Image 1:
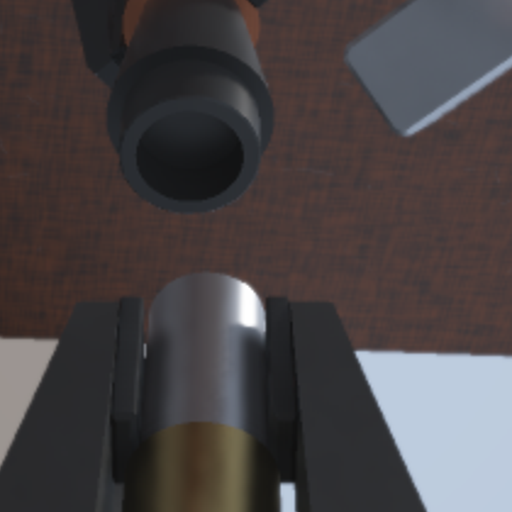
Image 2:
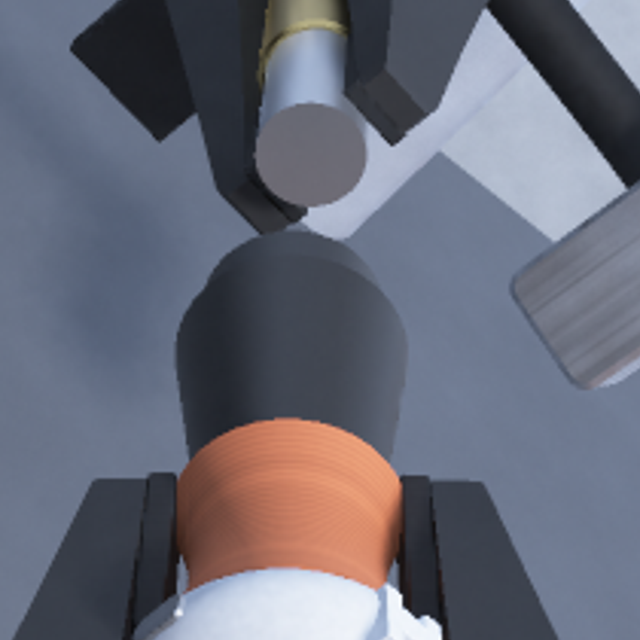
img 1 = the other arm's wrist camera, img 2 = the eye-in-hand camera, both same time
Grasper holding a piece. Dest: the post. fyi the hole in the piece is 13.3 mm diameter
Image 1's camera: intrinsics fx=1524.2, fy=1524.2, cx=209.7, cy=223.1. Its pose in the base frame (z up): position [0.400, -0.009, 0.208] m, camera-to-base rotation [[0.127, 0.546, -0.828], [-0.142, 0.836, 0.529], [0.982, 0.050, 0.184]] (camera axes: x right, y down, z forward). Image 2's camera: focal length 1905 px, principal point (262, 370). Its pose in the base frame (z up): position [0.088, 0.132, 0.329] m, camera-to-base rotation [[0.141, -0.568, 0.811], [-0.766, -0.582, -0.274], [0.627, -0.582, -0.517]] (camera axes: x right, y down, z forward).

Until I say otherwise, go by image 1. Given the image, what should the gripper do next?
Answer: Tilt the piece's tail end 3 degrees away from the camera, pivoting on its leading end. Shift the piece 2.7 mm right and 1.5 mm away from the camera. Then push it straight on.
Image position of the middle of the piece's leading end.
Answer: (189, 157)
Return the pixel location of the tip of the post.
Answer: (206, 320)
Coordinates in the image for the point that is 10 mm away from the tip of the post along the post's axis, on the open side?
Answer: (208, 267)
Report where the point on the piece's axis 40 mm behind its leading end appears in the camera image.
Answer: (191, 5)
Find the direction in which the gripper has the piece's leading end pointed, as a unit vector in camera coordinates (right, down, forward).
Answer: [0.00, 0.58, -0.81]
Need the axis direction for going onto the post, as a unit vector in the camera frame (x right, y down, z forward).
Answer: [-0.01, 0.53, -0.85]
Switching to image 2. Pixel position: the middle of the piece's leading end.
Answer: (292, 310)
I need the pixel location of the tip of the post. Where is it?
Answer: (310, 155)
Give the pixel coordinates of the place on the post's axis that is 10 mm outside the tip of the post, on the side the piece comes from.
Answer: (308, 191)
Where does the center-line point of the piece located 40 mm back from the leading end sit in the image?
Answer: (287, 567)
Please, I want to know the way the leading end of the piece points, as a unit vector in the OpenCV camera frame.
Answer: [0.02, -0.53, 0.85]
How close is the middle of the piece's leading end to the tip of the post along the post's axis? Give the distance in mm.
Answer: 31.9 mm
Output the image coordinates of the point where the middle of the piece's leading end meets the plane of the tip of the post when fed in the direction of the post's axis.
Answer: (302, 180)
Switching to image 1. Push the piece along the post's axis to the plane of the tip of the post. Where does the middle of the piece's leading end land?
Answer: (182, 307)
